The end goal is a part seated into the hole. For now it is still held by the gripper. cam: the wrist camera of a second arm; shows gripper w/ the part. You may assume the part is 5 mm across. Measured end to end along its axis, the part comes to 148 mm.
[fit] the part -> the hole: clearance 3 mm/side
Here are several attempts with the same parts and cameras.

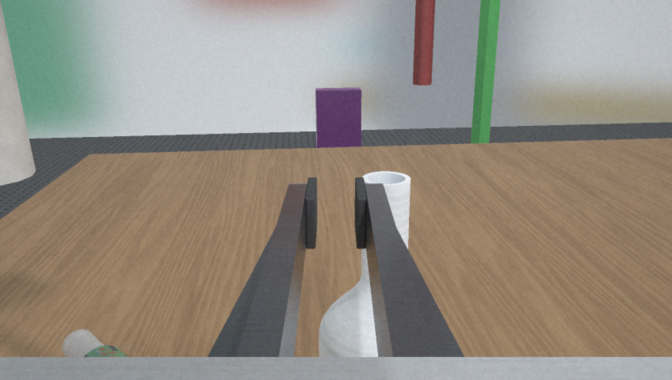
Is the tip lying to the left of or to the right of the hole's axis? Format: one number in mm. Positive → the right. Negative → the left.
+9
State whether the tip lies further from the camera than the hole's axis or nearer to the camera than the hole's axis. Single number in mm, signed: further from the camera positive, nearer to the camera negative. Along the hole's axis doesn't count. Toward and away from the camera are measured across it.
-3
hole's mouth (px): (386, 178)

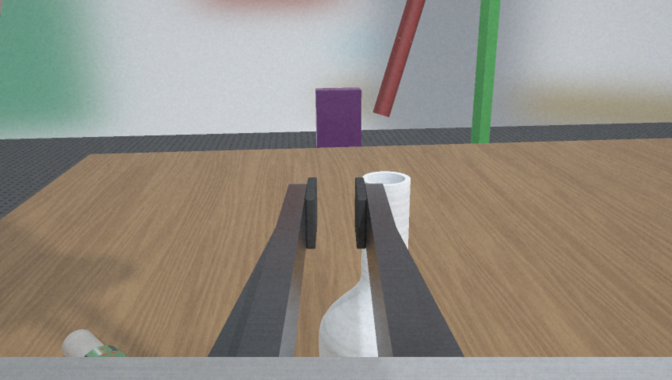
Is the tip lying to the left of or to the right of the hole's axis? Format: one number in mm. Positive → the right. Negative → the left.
-2
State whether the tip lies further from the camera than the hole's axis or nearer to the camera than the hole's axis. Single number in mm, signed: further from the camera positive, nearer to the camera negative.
+5
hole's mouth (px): (386, 178)

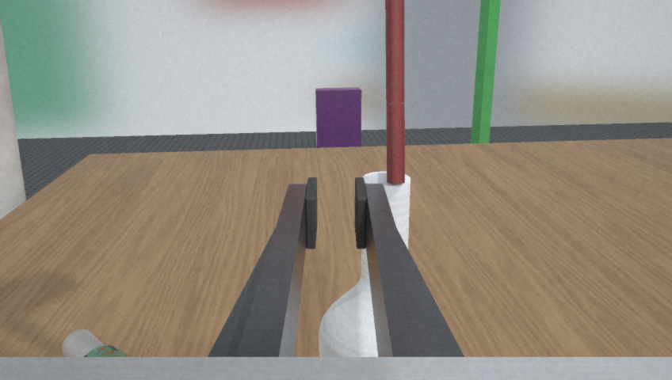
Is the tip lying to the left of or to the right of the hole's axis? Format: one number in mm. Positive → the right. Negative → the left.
+3
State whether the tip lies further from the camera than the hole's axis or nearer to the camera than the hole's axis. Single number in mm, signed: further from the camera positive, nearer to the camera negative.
-6
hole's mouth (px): (386, 178)

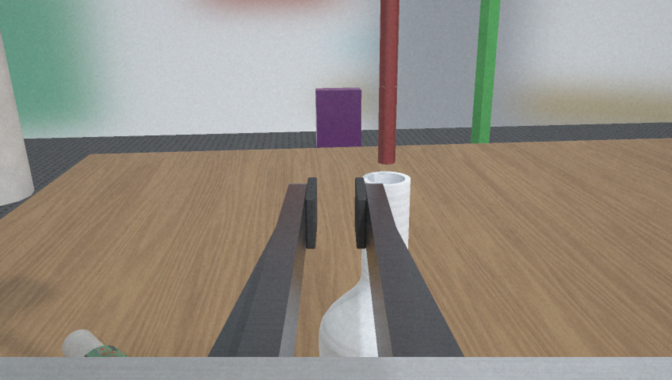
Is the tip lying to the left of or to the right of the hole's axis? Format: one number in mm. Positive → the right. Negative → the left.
0
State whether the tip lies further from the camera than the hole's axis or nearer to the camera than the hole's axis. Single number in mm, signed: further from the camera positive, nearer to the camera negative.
0
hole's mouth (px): (386, 178)

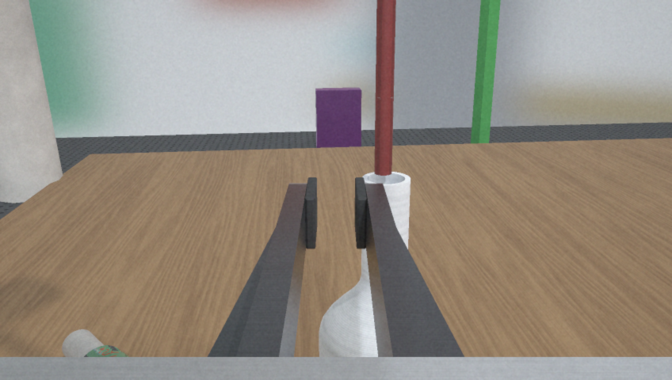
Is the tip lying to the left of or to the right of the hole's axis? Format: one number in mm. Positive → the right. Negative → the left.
-1
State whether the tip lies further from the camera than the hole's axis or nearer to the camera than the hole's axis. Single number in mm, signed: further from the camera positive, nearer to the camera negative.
-2
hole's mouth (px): (386, 178)

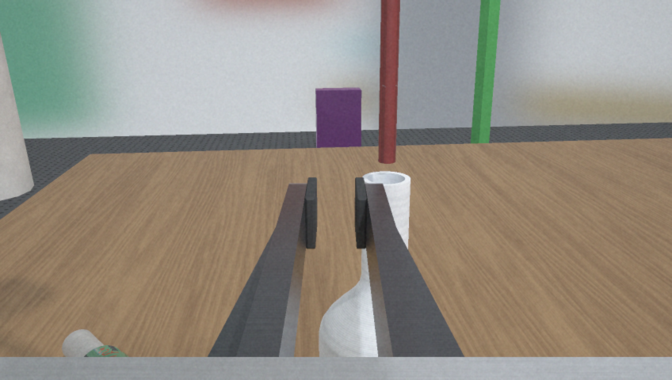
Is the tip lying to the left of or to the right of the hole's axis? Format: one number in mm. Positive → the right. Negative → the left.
0
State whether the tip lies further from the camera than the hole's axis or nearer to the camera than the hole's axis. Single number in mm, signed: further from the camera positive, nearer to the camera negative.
-1
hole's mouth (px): (386, 178)

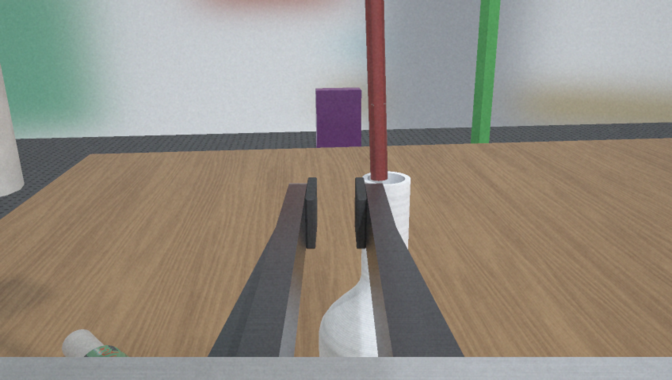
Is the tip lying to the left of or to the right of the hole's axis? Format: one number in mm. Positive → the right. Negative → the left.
-2
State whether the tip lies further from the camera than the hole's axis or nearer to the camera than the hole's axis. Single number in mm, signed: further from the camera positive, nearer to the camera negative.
-1
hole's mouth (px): (386, 178)

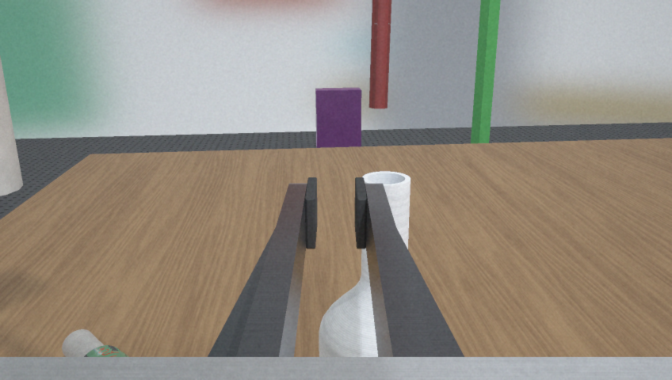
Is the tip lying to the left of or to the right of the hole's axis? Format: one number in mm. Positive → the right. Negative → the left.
-3
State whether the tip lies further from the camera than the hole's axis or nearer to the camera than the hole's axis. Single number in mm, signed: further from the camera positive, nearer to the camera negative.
-4
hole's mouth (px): (386, 178)
